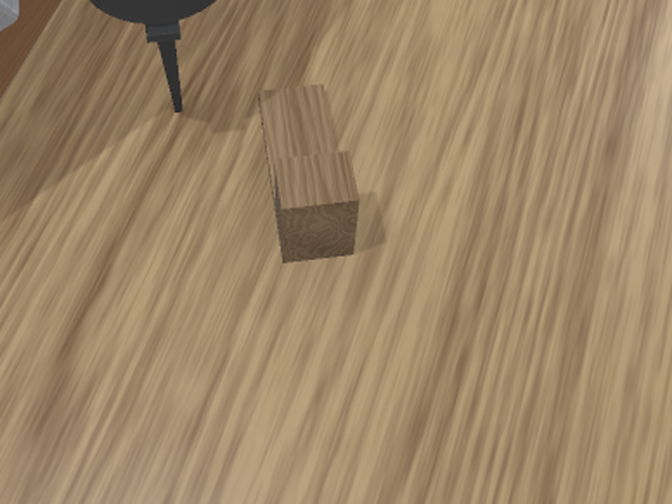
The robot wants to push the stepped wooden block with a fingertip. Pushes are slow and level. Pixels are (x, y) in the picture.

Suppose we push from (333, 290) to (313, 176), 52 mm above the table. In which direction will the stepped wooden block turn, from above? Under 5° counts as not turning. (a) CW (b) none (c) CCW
b
